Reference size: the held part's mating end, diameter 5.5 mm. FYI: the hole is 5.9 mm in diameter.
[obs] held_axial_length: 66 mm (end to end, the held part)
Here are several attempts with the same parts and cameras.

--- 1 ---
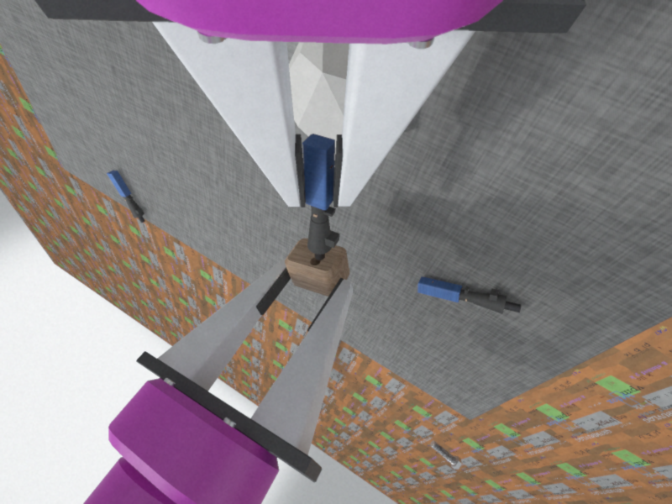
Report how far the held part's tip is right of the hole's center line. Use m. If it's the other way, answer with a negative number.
0.003
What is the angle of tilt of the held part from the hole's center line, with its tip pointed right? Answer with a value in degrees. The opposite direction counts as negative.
-9
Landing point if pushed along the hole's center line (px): (321, 261)
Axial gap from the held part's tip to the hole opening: 0.004 m

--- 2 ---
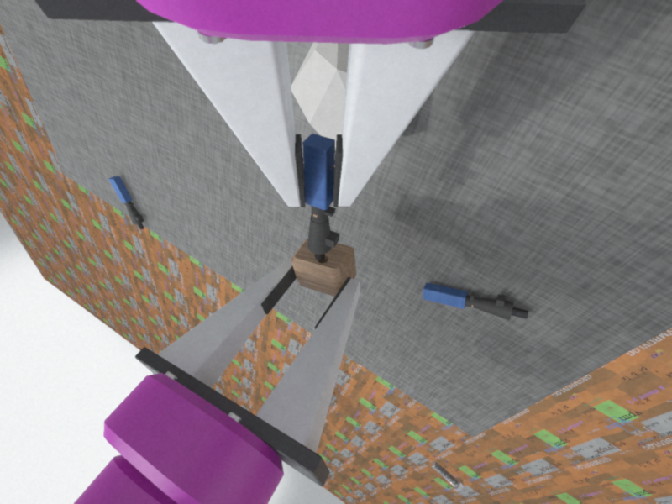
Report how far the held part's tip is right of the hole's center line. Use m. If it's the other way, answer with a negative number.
-0.001
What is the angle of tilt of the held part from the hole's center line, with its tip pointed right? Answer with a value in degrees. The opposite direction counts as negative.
-7
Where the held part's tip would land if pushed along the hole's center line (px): (320, 259)
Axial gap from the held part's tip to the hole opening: 0.002 m
